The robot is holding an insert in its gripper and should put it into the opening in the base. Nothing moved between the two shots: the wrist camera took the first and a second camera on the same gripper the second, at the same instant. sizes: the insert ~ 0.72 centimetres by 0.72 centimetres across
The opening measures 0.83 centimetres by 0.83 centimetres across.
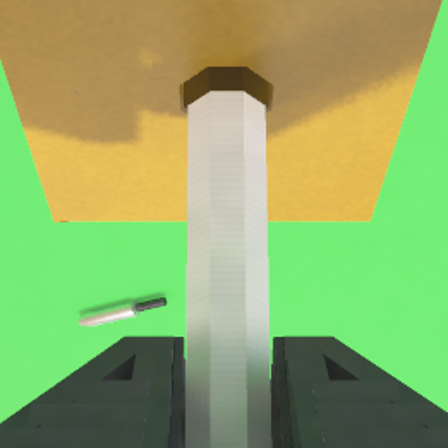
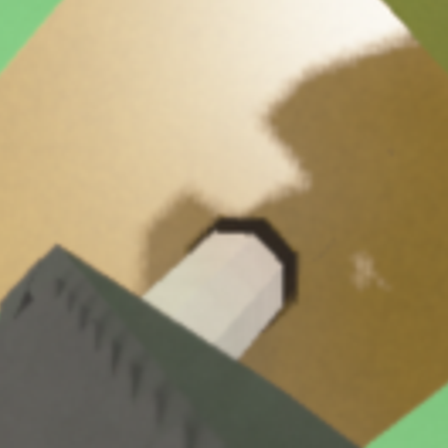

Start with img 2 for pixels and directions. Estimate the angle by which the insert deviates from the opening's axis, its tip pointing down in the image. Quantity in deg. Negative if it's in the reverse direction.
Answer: 0

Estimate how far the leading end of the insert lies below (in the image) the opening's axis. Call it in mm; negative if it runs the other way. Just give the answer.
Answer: 0
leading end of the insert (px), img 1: (226, 112)
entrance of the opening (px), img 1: (226, 98)
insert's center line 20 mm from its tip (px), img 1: (227, 305)
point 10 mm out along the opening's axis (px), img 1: (226, 190)
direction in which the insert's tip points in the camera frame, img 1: [0.00, -0.96, 0.28]
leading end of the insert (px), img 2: (235, 281)
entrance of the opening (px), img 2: (240, 274)
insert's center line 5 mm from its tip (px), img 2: (215, 301)
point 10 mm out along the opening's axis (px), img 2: (200, 315)
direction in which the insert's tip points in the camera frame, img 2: [0.39, -0.39, 0.84]
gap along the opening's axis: 2 mm
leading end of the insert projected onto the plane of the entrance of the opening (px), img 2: (241, 274)
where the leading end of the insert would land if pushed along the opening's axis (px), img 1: (226, 97)
